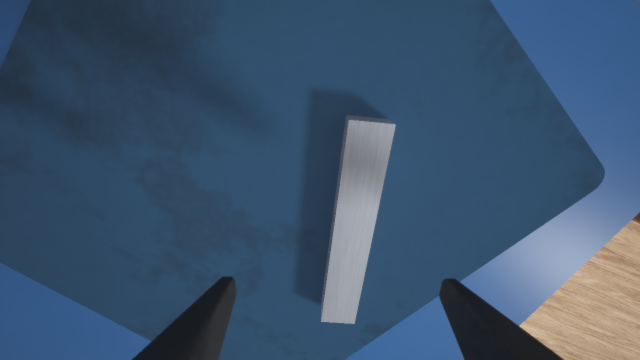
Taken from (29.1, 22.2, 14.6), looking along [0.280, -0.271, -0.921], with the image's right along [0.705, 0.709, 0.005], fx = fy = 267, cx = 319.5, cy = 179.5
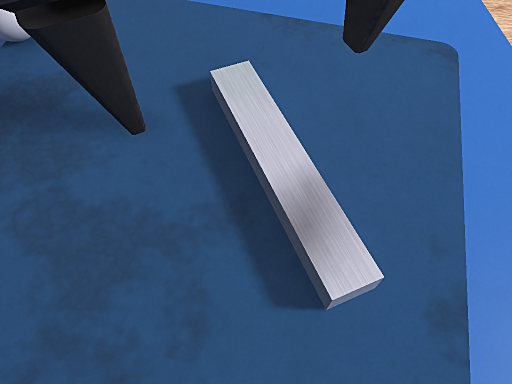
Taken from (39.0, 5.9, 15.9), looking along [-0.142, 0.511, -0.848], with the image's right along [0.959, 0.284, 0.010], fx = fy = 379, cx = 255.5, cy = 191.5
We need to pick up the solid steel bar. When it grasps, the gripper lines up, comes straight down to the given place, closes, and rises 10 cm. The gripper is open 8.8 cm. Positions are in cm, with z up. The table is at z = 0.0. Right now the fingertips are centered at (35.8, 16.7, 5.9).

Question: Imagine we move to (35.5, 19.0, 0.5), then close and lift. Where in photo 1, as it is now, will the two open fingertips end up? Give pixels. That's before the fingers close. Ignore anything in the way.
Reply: (282, 191) and (431, 193)

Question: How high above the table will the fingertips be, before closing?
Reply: 0.5 cm

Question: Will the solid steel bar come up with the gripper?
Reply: Yes.

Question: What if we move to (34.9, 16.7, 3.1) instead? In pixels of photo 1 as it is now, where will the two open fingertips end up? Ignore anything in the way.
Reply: (237, 234) and (407, 236)

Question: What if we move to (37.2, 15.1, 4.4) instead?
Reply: (245, 294) and (418, 295)

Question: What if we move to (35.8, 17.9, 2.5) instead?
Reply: (268, 225) and (433, 227)

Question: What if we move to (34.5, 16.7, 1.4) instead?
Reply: (240, 214) and (394, 216)

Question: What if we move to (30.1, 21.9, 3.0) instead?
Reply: (226, 89) and (437, 93)

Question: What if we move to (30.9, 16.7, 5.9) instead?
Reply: (132, 215) and (366, 218)

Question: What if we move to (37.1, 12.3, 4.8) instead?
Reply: (208, 328) and (376, 329)

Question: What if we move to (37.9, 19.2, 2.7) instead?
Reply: (313, 236) and (477, 238)
